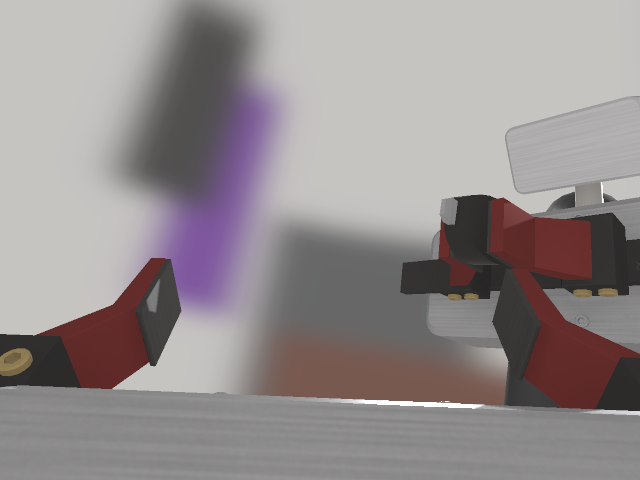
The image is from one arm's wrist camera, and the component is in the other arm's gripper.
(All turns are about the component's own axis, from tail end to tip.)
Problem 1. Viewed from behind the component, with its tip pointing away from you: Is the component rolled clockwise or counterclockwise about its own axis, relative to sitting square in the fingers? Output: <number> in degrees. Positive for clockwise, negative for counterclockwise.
-4.9
